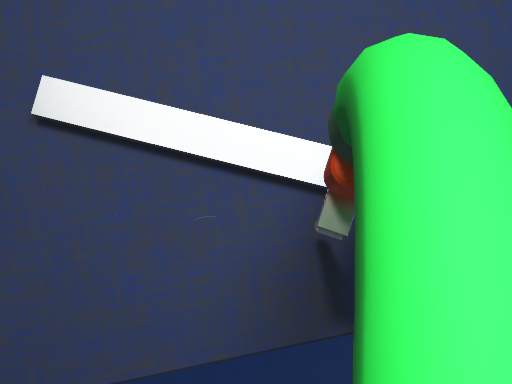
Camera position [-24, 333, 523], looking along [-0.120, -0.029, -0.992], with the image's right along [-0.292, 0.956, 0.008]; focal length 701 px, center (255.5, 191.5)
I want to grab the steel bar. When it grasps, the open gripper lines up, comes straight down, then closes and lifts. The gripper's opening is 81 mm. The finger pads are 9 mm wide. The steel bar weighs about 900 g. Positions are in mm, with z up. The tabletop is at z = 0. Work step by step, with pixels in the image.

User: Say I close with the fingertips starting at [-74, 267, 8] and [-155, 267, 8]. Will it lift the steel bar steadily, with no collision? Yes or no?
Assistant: Open fingertips: [185, 189] and [218, 87]
Their height above the table: 8 mm
Way in: clear.
The fingers overlap it by 8 mm from their tips.
Width at the pads: 30 mm
Once gripped, the pads press on it head-on.
Weight: about 900 g
Center of mass: [201, 136], 0 mm horizontally from the middle of where it's gripped
The pads can hold that.
Answer: Yes
